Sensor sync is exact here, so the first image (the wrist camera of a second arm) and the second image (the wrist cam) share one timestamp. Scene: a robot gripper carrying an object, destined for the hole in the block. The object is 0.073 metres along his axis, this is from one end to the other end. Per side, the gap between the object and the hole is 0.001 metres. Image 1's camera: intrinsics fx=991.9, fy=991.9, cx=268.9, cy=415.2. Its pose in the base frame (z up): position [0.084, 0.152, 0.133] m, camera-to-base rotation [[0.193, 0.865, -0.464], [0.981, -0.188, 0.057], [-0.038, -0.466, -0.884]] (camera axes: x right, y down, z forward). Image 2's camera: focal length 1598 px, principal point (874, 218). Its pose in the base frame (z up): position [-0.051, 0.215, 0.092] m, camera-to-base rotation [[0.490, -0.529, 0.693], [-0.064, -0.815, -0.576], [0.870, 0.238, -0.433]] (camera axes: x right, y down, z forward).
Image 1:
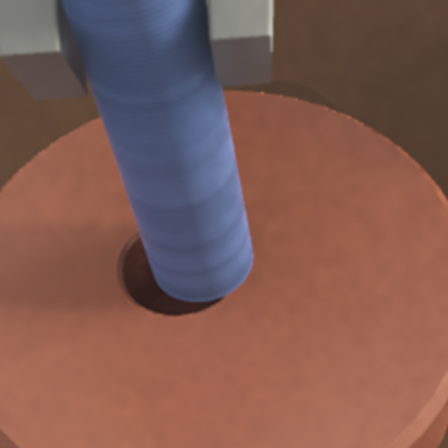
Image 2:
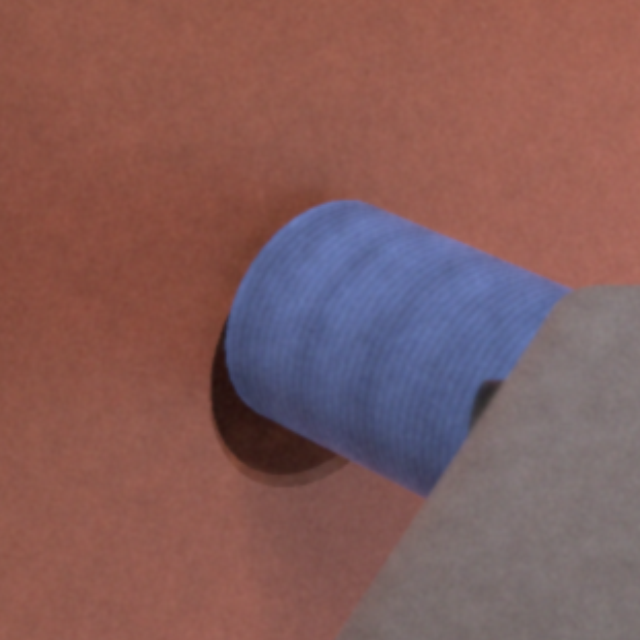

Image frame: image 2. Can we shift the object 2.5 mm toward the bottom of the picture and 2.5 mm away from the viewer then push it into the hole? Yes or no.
No. Swing the object's rear end 4 degrees toward the top of the picture, pivoting on its tip. Then make that move, and push it straight in.
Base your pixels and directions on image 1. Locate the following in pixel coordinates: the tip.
(202, 260)
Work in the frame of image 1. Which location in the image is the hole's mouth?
(178, 265)
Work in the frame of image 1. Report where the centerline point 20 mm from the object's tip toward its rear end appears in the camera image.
(176, 160)
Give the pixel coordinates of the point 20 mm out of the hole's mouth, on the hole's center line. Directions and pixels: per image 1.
(159, 168)
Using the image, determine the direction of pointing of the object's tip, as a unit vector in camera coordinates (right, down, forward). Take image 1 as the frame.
[0.10, 0.49, 0.87]
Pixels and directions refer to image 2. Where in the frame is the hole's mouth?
(324, 354)
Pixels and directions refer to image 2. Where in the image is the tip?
(322, 310)
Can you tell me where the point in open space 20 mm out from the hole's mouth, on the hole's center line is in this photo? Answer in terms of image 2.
(571, 448)
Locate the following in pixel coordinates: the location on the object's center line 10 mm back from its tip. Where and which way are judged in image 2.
(440, 365)
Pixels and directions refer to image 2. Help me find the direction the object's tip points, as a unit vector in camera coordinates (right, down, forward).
[-0.85, -0.30, 0.42]
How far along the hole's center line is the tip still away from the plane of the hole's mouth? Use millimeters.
0.7 mm
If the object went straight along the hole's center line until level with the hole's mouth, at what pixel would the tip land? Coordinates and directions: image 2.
(314, 307)
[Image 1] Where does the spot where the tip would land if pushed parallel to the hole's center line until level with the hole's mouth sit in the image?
(203, 263)
